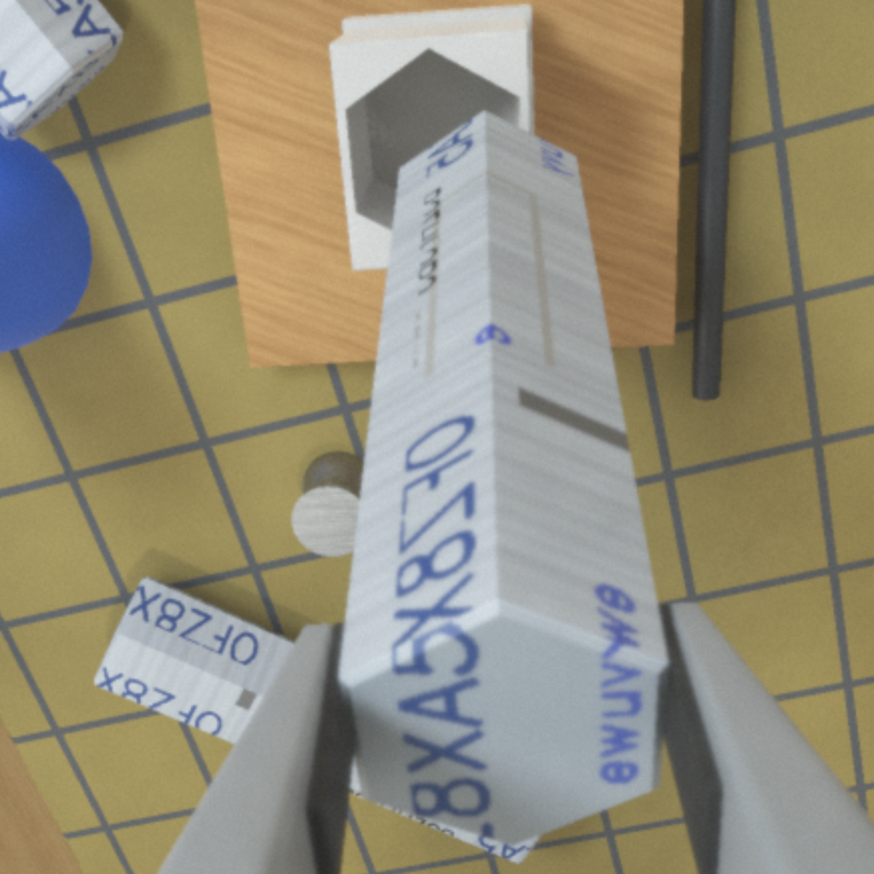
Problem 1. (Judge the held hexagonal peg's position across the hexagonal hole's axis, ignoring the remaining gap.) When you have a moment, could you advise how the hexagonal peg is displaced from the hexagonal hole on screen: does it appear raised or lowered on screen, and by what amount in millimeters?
Lowered, 10 mm
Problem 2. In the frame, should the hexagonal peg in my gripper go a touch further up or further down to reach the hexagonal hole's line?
up
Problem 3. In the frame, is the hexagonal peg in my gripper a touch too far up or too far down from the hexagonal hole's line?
down
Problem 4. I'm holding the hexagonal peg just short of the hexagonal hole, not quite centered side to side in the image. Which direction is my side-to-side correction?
Leftward.
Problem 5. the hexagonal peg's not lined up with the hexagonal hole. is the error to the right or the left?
to the right
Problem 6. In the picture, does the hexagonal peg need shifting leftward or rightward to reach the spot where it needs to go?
It needs shifting leftward.
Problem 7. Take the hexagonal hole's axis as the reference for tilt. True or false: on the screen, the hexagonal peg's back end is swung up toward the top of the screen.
False
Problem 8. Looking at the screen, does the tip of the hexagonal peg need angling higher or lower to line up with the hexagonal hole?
Lower
